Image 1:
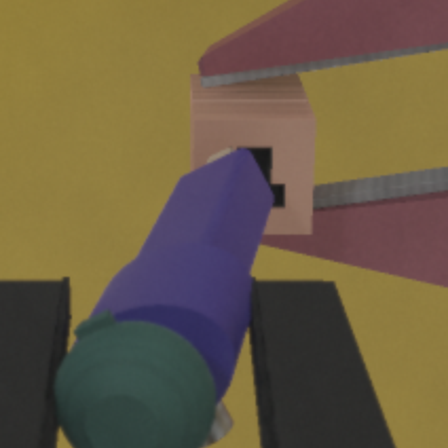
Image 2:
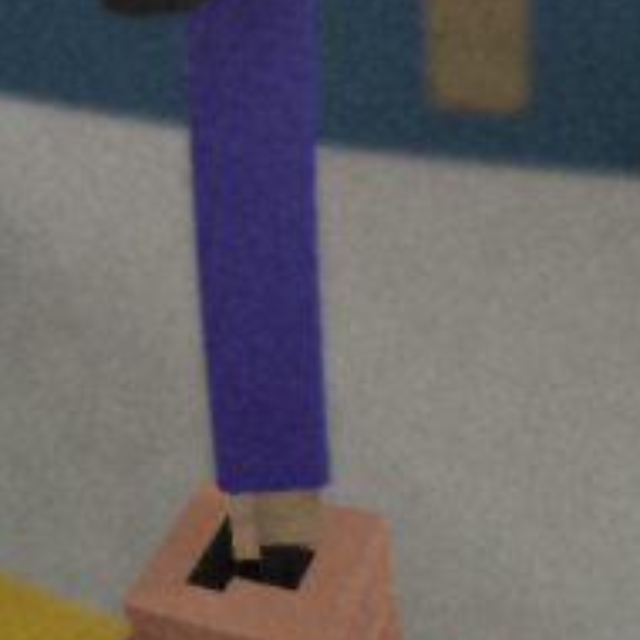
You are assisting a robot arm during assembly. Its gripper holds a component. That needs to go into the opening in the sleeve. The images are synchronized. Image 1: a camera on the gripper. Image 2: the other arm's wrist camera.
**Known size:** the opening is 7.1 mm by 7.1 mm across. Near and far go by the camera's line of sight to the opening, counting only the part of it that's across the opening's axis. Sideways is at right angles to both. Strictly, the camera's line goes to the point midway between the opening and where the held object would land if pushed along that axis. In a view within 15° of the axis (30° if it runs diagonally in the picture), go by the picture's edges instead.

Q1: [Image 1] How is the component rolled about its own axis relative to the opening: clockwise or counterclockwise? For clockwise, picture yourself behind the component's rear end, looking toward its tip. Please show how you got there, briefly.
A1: Across its tip, its midline runs from [221, 150] to [245, 196]
Matched to the opening, that would run from [234, 148] to [233, 198]
So it's rolled about 29° counterclockwise
Answer: Counterclockwise
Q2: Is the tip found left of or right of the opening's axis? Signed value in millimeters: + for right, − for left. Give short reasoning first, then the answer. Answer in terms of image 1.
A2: Tip at [233, 173], opening at [253, 177]
Gap along the axis ≈ 0.6 mm
Pushed straight in, it lands at [233, 172]
Its miss has a component of 19.1 px left
Scale that way ≈ 8.57 px/mm
Offset = 19.1 / 8.57 = 2.2 mm
Answer: -2.2
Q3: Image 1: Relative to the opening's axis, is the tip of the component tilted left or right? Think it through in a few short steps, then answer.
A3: Tip at [233, 173]
50 mm back along its center line: [157, 348]
If it were straight, that would be at [262, 352]
The difference has a component of 102.7 px left
At about 12.0 px/mm, that's 102.7 / 12.0 = 8.6 mm
Its rear end leans asin(8.6 / 50) = 10° that way, so its tip points right
Answer: Right
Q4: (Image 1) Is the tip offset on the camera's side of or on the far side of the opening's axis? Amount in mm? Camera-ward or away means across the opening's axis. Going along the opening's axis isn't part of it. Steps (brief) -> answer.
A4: Image 1: tip at [233, 173], opening at [253, 177]
Image 2: tip at [276, 533], opening at [255, 559]
Let g be the gap along the axis, d the offset away from image 1's camera, and s the offset to the right in image 1
s ≈ -2.2 mm
In image 1 it looks -0.9 mm out along the axis: 0.31 g + 0.95 d + 0.02 s = -0.9
In image 2 it looks 1.6 mm out along the axis: 0.7 g + 0.25 d - 0.67 s = 1.6
Solving: g = 0.6 mm, d = -1.1 mm
Answer: 1.1 mm to the camera's side
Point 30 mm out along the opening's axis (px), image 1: [272, 270]
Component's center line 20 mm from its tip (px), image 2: [255, 279]
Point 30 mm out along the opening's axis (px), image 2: [182, 183]
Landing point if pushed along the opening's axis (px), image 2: [277, 539]
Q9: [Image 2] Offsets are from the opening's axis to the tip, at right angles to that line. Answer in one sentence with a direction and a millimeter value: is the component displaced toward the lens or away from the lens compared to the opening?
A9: It is displaced 1.7 mm away from the lens.
